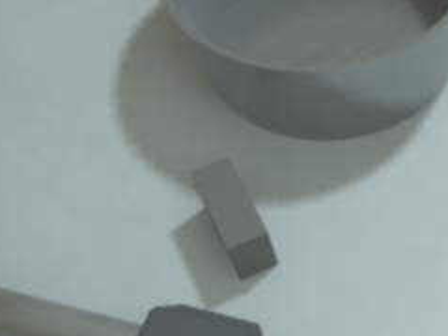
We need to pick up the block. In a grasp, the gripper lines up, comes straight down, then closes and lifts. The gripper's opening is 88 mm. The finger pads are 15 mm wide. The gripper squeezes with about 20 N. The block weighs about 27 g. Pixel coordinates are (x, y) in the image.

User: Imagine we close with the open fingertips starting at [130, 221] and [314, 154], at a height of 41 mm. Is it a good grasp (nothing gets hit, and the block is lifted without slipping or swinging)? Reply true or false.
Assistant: false
